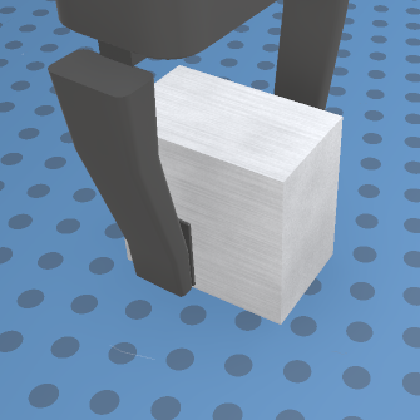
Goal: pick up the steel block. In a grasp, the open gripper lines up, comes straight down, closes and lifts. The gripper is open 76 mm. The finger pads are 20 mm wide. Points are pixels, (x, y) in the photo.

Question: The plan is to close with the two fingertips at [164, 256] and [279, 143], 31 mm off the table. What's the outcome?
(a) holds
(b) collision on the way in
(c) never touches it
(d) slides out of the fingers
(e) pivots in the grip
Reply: a
